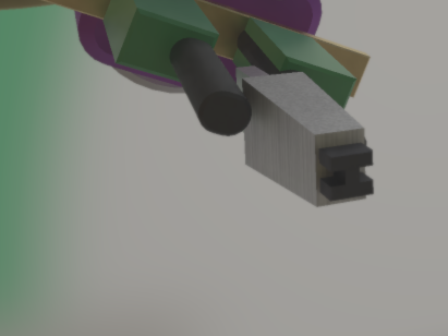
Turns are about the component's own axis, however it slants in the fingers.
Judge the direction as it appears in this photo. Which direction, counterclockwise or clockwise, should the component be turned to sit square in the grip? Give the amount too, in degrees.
22° clockwise
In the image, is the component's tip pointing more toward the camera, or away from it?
toward
